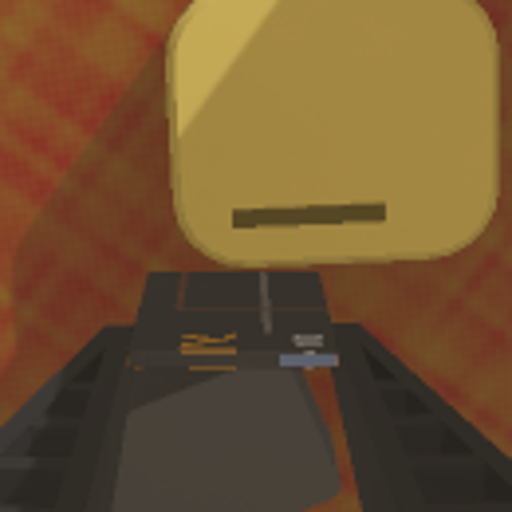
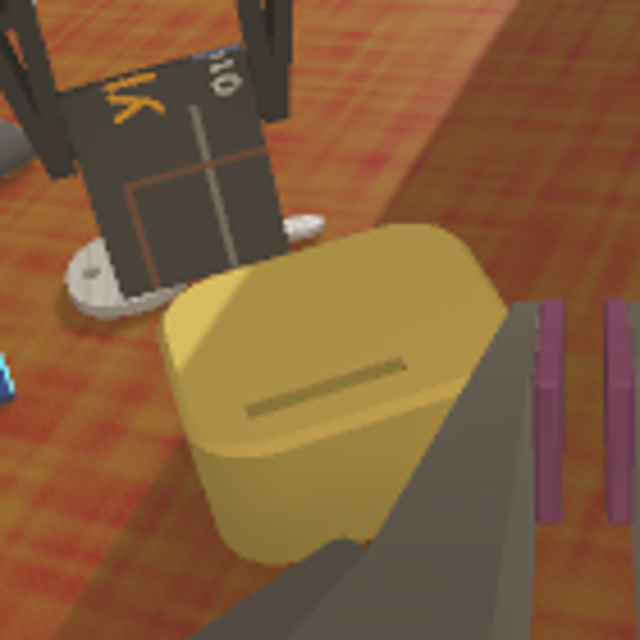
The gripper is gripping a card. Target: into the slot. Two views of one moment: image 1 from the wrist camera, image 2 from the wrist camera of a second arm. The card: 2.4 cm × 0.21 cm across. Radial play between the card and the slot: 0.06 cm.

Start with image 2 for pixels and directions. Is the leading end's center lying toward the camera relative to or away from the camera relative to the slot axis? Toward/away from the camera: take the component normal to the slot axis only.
Toward
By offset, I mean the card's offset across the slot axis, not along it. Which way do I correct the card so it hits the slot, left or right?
right
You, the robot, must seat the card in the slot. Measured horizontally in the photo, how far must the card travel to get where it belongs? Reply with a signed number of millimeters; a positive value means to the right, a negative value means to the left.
+12.6 mm
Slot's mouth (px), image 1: (309, 215)
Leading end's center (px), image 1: (233, 278)
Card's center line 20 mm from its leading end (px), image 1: (233, 325)
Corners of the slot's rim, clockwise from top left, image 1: (232, 209), (385, 202), (385, 221), (233, 228)
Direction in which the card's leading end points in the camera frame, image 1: [0.00, -0.24, 0.97]
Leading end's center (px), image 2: (206, 273)
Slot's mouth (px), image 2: (325, 387)
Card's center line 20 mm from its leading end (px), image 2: (171, 150)
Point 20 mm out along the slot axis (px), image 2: (301, 283)
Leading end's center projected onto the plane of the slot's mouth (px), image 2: (247, 421)
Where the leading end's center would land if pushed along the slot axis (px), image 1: (232, 230)
